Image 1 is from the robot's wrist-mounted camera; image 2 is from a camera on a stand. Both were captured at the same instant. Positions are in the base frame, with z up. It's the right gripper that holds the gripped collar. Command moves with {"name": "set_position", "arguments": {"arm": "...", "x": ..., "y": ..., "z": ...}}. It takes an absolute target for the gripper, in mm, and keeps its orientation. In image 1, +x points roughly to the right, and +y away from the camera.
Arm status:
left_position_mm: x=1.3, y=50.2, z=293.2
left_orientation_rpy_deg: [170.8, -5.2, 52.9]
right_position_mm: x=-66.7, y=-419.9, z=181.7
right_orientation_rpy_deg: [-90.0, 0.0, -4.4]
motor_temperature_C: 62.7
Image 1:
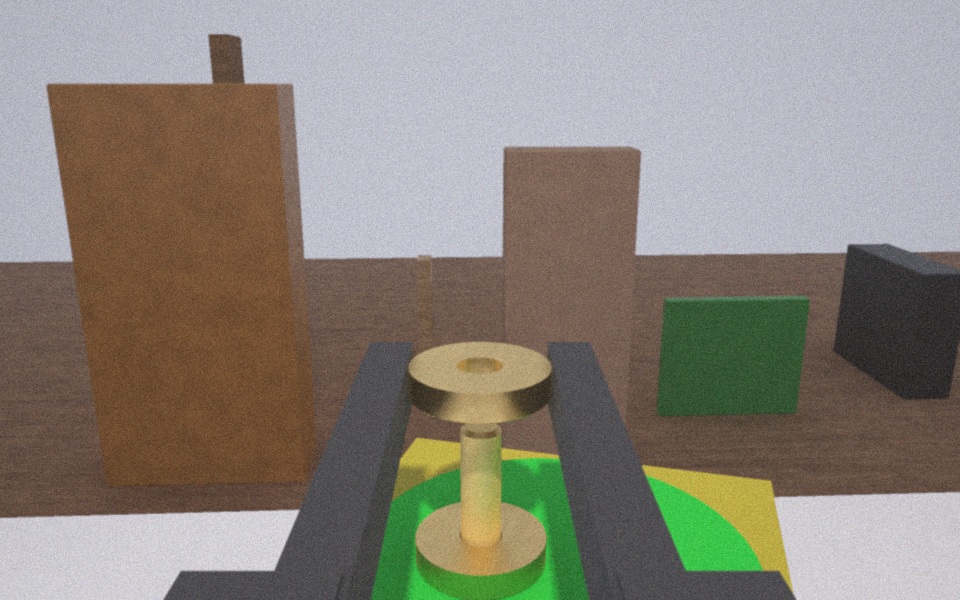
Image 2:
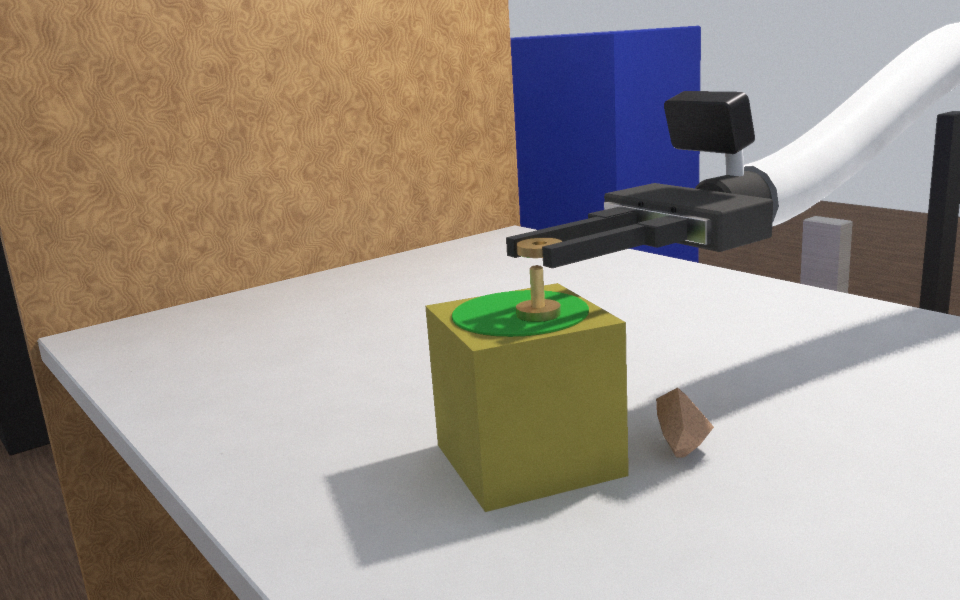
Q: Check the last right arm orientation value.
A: [-90.0, 0.0, -4.4]
